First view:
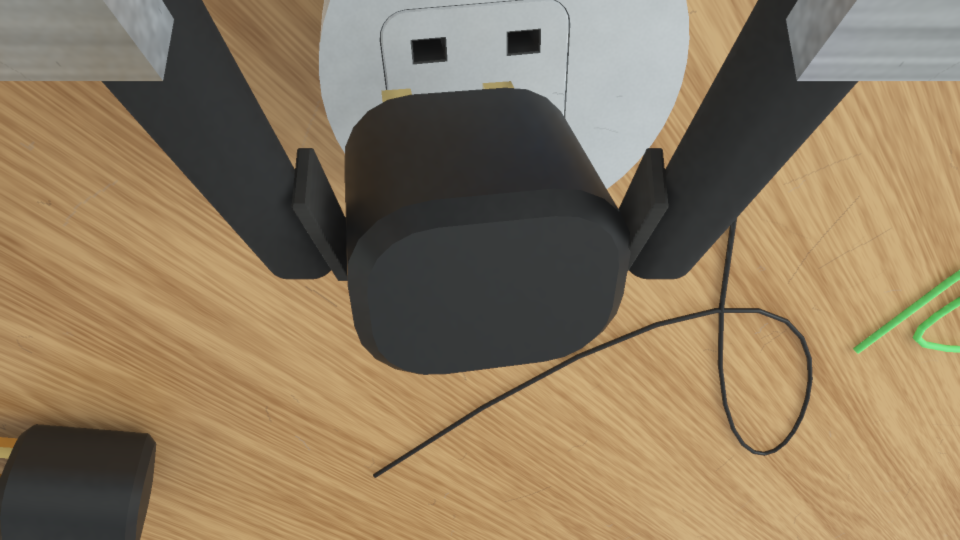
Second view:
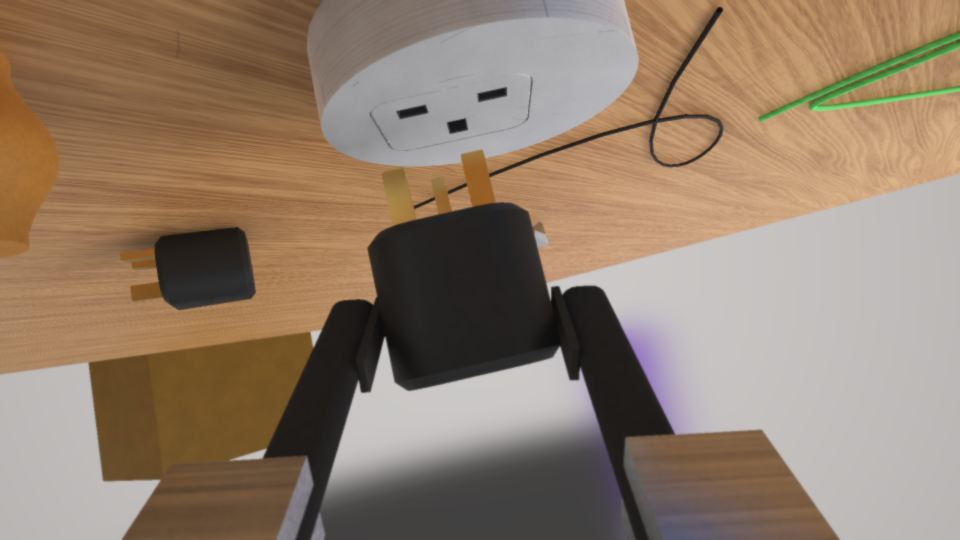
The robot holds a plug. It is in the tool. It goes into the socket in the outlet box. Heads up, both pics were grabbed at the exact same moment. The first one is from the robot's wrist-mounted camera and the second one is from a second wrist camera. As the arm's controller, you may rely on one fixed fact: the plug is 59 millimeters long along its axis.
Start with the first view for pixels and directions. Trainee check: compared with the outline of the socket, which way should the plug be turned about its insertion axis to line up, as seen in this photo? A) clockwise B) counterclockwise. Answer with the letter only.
B
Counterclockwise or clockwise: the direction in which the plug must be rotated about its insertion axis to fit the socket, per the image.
counterclockwise
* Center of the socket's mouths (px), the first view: (478, 85)
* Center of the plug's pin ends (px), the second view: (435, 172)
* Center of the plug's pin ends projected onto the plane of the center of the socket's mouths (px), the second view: (426, 129)
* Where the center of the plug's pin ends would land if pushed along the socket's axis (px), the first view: (442, 105)
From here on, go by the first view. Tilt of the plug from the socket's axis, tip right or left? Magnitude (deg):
Left, 1 degree
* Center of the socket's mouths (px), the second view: (455, 116)
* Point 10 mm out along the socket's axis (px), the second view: (462, 149)
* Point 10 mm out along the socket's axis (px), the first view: (484, 104)
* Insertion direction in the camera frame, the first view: [-0.15, -0.63, 0.76]
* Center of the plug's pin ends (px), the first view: (448, 132)
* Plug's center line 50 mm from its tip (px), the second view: (473, 341)
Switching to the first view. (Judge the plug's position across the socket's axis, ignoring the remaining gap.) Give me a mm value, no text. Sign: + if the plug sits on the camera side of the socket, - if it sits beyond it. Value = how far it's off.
-3
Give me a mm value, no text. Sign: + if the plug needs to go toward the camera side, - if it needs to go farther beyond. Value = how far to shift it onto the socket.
3
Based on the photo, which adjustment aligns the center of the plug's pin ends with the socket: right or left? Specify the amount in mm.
Right, 10 mm
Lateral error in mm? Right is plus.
-10 mm
